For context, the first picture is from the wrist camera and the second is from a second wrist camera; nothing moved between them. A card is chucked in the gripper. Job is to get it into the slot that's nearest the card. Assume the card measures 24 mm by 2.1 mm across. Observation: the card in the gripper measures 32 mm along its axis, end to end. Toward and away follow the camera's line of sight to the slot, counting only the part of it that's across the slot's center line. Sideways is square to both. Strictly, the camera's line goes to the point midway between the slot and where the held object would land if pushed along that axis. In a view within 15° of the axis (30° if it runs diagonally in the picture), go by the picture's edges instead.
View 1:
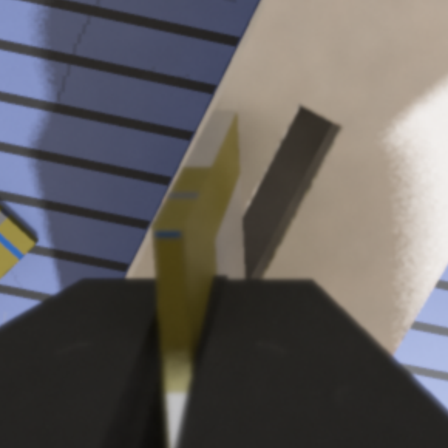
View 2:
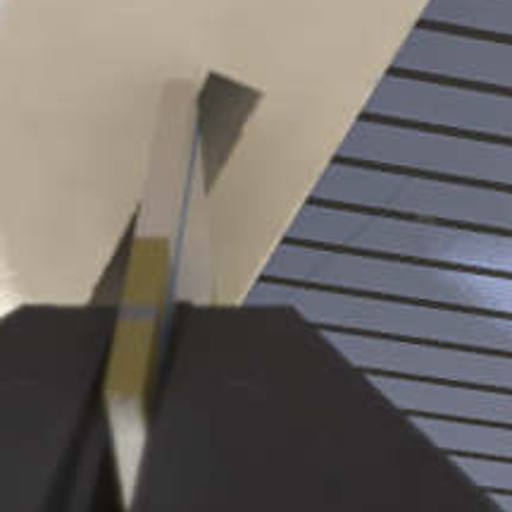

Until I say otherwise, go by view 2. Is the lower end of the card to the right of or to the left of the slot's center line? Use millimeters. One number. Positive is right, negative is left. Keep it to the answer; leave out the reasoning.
2.1

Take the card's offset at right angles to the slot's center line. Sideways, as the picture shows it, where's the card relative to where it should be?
Too far right

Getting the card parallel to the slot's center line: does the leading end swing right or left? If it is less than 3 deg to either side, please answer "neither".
neither

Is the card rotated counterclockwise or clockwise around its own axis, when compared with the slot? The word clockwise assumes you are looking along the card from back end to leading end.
Counterclockwise

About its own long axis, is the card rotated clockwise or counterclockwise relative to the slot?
Counterclockwise

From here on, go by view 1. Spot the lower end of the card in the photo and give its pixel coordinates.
(232, 239)

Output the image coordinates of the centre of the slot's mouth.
(256, 239)

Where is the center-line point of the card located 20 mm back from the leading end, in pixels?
(202, 325)

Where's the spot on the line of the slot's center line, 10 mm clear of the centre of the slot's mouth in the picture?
(243, 278)

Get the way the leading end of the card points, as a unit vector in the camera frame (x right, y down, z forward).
[-0.01, -0.40, 0.92]

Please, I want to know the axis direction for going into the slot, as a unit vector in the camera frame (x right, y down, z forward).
[0.00, -0.39, 0.92]

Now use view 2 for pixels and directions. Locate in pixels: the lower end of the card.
(194, 215)

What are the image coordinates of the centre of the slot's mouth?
(165, 212)

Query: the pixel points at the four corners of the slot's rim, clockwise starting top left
(210, 71), (261, 94), (126, 334), (80, 316)

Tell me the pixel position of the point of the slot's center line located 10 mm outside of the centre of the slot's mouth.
(152, 298)

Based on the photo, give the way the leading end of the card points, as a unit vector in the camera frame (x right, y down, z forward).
[-0.01, -0.68, 0.73]

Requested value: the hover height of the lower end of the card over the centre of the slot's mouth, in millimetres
0.2

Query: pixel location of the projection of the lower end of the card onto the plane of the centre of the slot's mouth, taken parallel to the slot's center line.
(194, 213)

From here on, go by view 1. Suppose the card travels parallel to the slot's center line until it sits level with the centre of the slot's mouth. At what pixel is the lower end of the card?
(232, 238)
